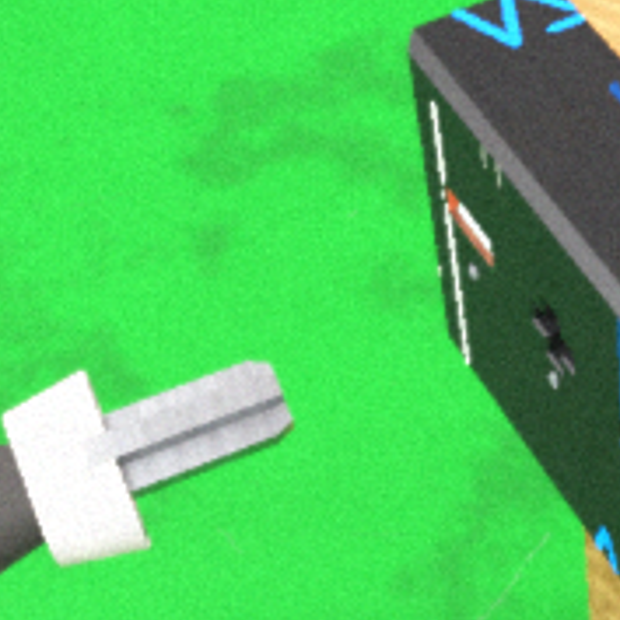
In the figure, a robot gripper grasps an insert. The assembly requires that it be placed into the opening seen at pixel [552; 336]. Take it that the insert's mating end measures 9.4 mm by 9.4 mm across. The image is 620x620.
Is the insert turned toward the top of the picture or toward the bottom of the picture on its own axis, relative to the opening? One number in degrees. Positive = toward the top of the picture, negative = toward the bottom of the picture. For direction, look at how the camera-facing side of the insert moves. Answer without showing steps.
-20.5
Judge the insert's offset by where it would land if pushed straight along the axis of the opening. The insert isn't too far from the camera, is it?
No, it isn't.
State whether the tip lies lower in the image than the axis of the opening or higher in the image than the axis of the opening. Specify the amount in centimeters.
0.6 cm higher
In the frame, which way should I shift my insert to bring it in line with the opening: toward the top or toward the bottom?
bottom
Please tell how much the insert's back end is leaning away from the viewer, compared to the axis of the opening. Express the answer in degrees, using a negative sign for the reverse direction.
6.8
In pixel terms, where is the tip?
(282, 395)
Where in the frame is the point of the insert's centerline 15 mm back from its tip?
(153, 444)
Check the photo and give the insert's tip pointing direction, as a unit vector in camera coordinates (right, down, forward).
[0.91, -0.36, 0.21]
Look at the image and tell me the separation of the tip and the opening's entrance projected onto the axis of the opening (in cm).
3.3
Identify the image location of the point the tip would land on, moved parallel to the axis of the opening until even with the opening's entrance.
(539, 282)
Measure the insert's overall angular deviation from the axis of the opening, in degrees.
7.4
